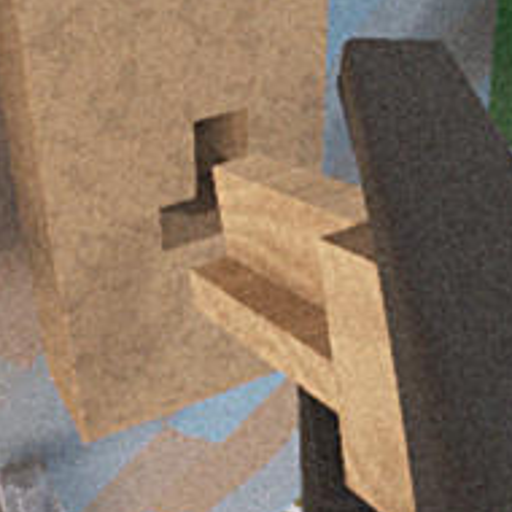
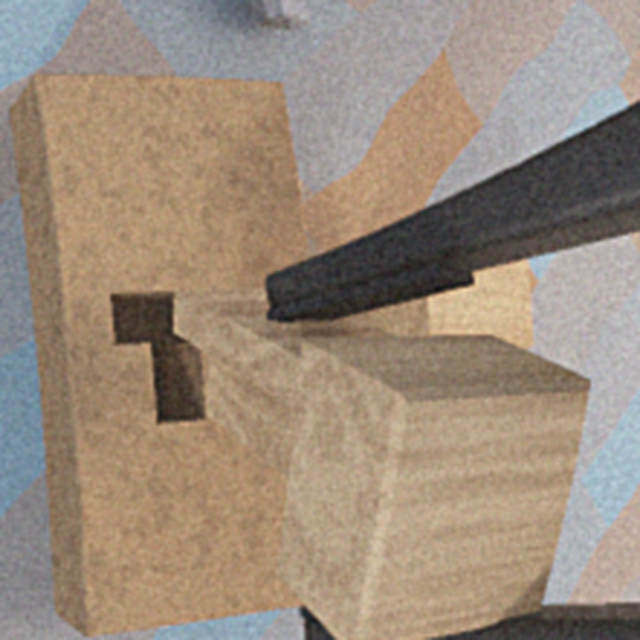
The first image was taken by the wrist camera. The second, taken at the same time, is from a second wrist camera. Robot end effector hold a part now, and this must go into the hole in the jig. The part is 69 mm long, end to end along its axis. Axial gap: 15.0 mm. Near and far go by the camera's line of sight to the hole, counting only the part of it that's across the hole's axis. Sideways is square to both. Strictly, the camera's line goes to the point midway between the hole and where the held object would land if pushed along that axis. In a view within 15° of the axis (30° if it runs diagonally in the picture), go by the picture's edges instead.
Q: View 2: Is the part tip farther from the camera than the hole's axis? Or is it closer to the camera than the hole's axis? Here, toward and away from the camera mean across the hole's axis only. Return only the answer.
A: farther
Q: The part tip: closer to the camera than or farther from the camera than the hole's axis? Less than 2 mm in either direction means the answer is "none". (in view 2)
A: farther
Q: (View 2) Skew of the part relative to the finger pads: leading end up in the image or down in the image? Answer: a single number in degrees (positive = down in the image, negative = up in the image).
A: -26
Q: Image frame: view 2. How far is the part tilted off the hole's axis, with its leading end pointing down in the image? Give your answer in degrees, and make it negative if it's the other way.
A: -18
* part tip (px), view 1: [245, 225]
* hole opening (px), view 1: [222, 175]
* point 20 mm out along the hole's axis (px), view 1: [282, 235]
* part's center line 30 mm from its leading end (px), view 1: [353, 277]
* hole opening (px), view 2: [176, 356]
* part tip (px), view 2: [229, 351]
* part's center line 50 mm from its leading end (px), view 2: [395, 457]
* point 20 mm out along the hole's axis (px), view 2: [223, 350]
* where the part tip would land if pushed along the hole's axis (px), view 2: [194, 355]
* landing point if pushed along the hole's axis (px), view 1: [203, 181]
